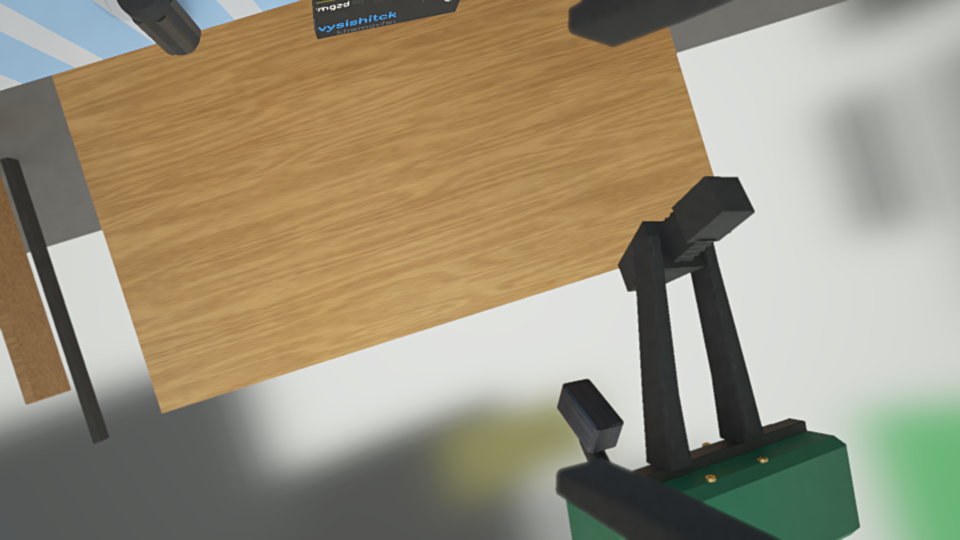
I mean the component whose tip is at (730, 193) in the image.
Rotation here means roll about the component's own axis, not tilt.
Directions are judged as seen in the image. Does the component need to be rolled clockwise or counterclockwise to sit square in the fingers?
Counterclockwise
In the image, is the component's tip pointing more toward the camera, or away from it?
Toward
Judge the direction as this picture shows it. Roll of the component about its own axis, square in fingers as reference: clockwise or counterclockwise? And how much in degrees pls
5° clockwise
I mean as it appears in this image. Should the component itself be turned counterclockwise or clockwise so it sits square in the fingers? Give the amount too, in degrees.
5° counterclockwise
